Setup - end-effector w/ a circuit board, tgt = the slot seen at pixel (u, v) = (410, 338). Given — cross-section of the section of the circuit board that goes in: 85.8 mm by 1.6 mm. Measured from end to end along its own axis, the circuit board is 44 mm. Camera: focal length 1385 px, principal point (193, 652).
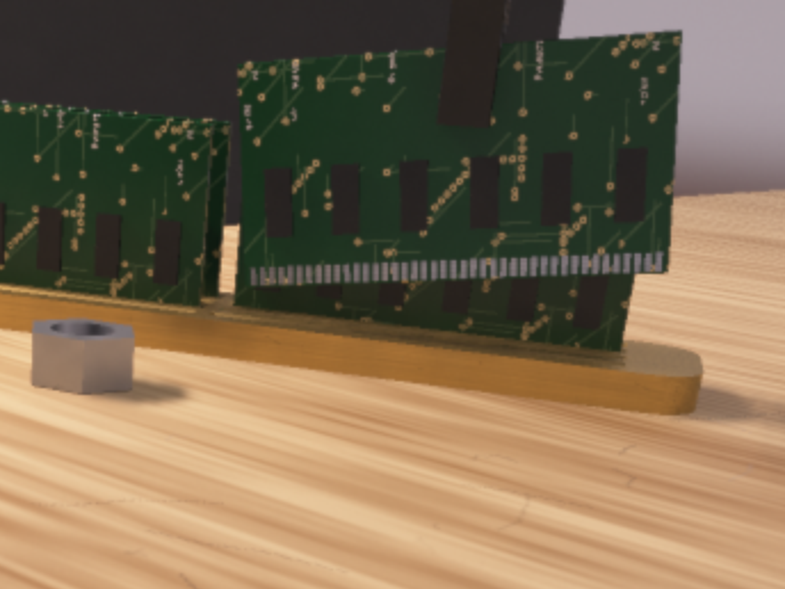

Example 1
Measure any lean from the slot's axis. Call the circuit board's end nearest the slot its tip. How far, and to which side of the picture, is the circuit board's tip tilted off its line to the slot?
7.6° to the right
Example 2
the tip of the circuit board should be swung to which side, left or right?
left
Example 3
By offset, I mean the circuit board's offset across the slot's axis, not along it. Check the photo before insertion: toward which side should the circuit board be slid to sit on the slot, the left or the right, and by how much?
The left, 6.3 mm
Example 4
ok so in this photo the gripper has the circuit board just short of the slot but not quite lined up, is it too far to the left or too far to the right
too far to the right
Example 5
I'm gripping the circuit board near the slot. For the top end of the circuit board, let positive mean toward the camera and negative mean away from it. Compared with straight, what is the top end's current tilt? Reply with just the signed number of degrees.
-4.5
